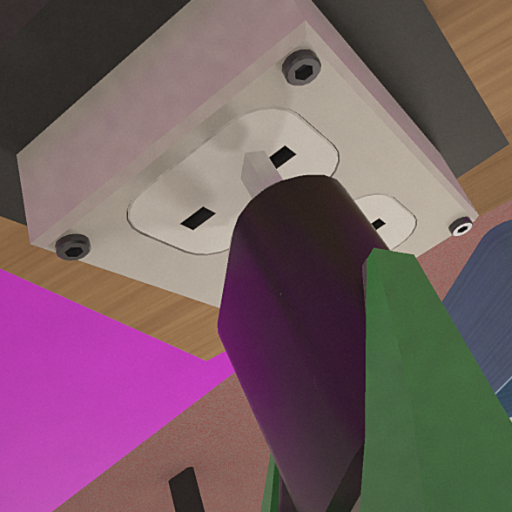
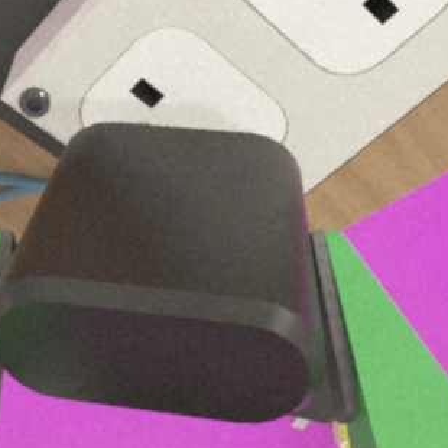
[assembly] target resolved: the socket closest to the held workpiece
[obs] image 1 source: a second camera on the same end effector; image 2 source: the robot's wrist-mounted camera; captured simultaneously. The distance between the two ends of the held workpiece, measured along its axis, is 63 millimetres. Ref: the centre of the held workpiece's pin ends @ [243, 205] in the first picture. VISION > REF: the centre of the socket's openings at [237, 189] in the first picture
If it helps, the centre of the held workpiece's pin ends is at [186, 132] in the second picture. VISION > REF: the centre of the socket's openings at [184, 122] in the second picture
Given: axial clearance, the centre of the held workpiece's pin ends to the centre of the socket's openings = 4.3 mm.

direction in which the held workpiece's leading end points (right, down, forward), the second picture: [0.16, -0.46, 0.87]
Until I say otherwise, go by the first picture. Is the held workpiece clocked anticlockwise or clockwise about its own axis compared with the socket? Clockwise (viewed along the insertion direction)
anticlockwise
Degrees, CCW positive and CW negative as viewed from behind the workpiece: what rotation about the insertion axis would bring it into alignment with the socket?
-41°
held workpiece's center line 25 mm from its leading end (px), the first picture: [294, 295]
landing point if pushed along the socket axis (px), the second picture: [184, 121]
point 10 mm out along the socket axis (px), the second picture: [187, 147]
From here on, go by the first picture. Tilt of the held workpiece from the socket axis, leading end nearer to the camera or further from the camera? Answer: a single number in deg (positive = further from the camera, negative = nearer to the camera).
7
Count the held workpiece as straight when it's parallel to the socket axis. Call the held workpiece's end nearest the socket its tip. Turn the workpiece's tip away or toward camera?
toward
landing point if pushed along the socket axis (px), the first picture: [237, 190]
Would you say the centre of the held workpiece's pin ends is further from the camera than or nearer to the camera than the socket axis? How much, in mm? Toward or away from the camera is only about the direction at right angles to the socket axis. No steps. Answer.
0.2 mm further
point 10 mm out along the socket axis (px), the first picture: [251, 227]
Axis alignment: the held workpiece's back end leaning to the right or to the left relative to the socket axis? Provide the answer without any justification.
right
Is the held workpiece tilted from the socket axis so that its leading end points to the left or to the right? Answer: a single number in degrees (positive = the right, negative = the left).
-6
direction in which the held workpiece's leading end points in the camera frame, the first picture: [-0.42, -0.68, 0.60]
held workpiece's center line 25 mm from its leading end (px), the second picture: [175, 198]
